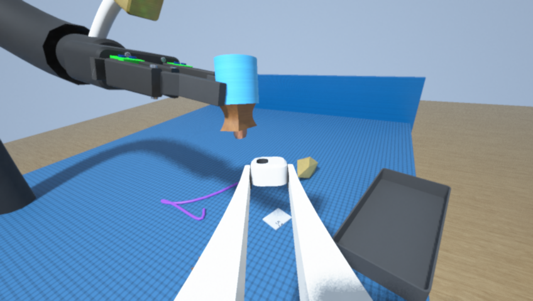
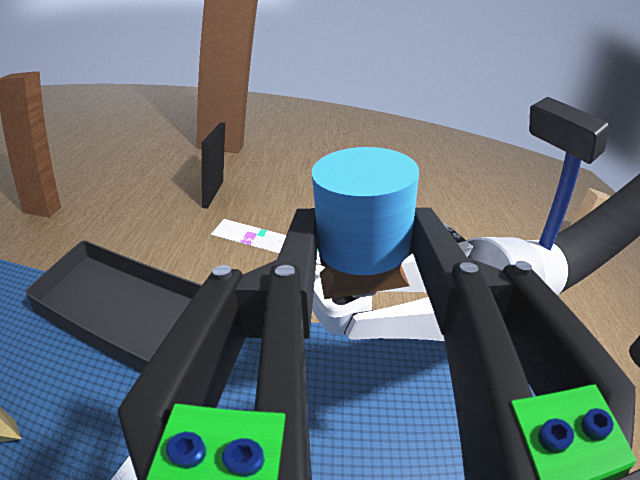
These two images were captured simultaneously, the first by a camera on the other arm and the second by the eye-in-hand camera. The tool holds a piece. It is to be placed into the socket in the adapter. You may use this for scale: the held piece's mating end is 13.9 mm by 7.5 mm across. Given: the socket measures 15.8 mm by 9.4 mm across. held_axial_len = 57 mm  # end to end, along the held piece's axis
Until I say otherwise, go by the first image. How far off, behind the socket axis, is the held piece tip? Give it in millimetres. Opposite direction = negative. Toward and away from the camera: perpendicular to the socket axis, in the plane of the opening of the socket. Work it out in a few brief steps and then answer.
The first image: tip at (240, 137), socket at (262, 161)
The second image: tip at (363, 291), socket at (347, 295)
Let g be the gap along the axis, d the offset away from the first image's camera, and s the offset to the right in the first image
s ≈ -15.9 mm
In the first image it looks 18.4 mm out along the axis: 0.96 g + 0.27 d + 0.01 s = 18.4
In the second image it looks 6.7 mm across the axis (right is positive): -0.84 d - 0.54 s = 6.7
Solving: g = 18.7 mm, d = 2.2 mm
Final answer: +2.2
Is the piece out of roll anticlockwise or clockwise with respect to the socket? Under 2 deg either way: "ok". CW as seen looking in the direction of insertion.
clockwise
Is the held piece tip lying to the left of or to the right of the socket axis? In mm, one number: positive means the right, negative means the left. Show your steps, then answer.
Tip at (240, 137), socket at (262, 161)
Gap along the axis ≈ 18.7 mm
Pushed straight in, it lands at (241, 161)
Its miss has a component of 20.4 px to the left
Scale that way ≈ 1.28 px/mm
Offset = 20.4 / 1.28 = 15.9 mm
Final answer: -15.9
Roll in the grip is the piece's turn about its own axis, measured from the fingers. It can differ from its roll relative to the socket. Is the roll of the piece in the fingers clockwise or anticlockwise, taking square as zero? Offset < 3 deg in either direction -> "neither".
anticlockwise
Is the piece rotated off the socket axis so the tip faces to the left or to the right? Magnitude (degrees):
1 deg right
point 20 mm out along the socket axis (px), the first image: (261, 135)
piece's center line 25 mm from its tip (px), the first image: (238, 104)
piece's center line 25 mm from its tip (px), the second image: (364, 246)
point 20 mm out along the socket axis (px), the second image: (346, 264)
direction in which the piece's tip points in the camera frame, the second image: [0.07, 0.75, 0.65]
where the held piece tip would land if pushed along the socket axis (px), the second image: (362, 319)
